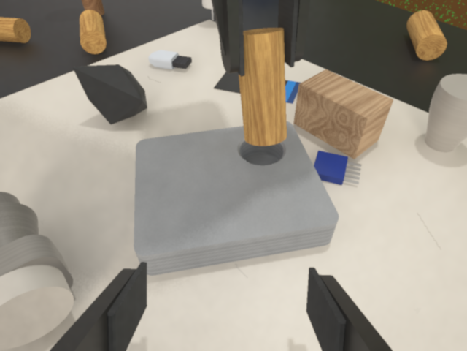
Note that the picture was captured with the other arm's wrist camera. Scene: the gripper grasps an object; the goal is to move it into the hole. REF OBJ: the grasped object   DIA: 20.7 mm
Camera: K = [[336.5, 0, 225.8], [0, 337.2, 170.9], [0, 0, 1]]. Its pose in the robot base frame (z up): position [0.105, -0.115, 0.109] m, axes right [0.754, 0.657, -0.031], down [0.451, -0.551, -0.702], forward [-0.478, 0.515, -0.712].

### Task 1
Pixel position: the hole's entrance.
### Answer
(261, 148)
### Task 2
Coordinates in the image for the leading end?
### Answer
(265, 137)
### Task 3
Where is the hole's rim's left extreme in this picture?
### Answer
(239, 147)
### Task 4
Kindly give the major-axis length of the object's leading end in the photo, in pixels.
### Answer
42
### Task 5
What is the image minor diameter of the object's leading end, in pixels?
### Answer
16
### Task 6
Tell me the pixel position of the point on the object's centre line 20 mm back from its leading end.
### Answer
(263, 97)
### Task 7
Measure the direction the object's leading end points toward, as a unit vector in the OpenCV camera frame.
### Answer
[0.11, 0.88, 0.47]
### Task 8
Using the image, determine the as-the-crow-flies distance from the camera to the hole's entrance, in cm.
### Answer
17.8 cm
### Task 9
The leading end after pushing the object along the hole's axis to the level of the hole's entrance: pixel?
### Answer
(264, 153)
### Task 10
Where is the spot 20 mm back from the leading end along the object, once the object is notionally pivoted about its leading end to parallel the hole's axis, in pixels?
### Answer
(267, 102)
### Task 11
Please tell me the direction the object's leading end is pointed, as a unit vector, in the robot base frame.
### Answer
[0.26, -0.17, -0.95]
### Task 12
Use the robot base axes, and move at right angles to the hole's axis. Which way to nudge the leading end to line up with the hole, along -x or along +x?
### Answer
-x
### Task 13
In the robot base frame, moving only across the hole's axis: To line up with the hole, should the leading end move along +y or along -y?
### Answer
+y
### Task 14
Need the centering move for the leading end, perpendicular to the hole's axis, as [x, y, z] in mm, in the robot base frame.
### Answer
[-3.6, 2.4, 0.0]
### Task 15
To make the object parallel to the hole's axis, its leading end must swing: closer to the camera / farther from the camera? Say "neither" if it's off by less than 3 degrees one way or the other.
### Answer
Farther
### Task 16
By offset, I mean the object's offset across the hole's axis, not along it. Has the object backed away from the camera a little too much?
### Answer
No
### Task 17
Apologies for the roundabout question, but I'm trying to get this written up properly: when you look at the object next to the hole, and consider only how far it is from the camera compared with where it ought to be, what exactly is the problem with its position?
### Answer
It's too close to the camera
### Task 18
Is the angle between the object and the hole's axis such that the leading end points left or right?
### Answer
Right
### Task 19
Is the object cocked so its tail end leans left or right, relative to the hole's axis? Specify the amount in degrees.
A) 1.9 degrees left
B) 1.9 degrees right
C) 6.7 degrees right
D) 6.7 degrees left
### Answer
D
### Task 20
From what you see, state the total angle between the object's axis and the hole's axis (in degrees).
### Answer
18.0
